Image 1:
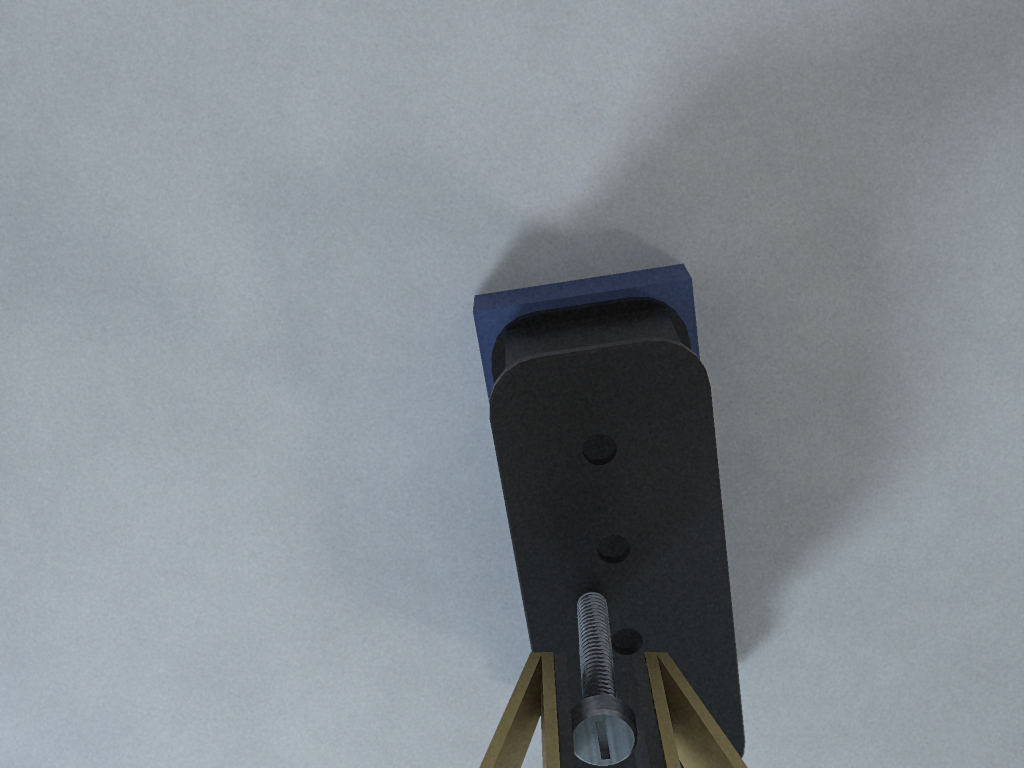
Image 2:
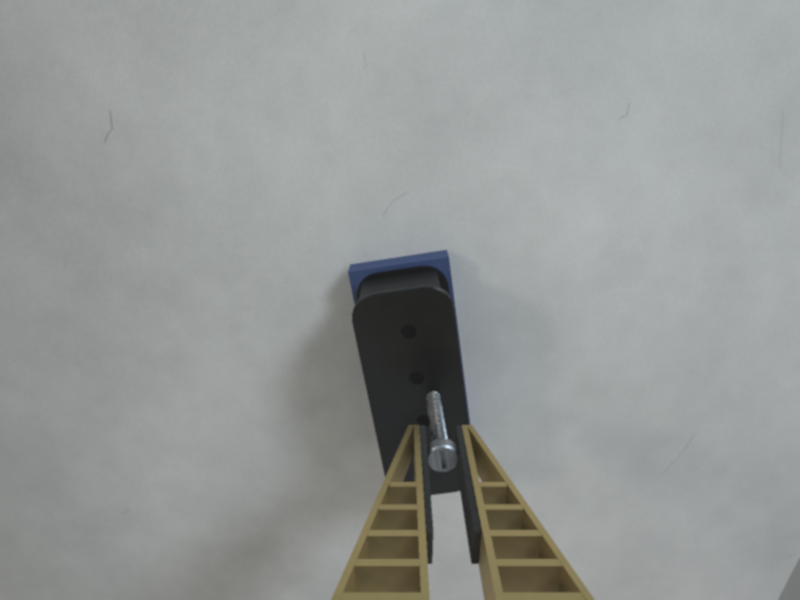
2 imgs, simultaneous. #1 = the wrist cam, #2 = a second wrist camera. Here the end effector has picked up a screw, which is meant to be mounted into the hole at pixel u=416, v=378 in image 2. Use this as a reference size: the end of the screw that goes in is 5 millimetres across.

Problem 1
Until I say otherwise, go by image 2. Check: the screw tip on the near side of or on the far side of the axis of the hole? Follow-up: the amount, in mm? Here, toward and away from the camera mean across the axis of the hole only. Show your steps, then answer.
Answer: Image 2: leading end at [433, 397], hole at [416, 378]
Image 1: leading end at [591, 603], hole at [626, 641]
Let g be the gap along the axis, d the offset away from image 2's camera, and s the offset to the right in image 2
s ≈ 5.3 mm
In image 2 it looks 6.9 mm out along the axis: 0.51 g + 0.86 d - 0.03 s = 6.9
In image 1 it looks -6.8 mm out along the axis: 0.58 g - 0.81 d - 0.07 s = -6.8
Solving: g = 0.2 mm, d = 8.1 mm
So: far side, 8.1 mm
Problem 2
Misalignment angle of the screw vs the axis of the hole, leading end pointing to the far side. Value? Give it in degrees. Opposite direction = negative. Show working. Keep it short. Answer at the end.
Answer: If it were straight, the screw would be seen about 33° from end-on
It's seen about 33° from end-on
Its rear end leans 33 - 33 = 0°
So: 0
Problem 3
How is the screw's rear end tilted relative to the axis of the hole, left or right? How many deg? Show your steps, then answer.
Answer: Leading end at [433, 397]
30 mm back along its center line: [441, 452]
If it were straight, that would be at [439, 453]
The difference has a component of 2.4 px right
At about 3.41 px/mm, that's 2.4 / 3.41 = 0.7 mm
Its rear end leans asin(0.7 / 30) = 1° that way, so its leading end points left
So: right, 1°
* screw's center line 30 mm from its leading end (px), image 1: [601, 725]
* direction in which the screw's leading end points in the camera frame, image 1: [0.02, -0.37, 0.93]
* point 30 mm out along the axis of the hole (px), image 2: [419, 431]
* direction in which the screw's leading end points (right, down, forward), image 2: [-0.02, -0.37, 0.93]
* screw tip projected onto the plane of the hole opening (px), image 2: [433, 396]
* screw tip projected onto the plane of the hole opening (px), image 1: [591, 603]
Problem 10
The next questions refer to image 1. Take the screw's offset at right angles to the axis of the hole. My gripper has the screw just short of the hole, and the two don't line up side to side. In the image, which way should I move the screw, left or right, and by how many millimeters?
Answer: Right, 4.8 mm
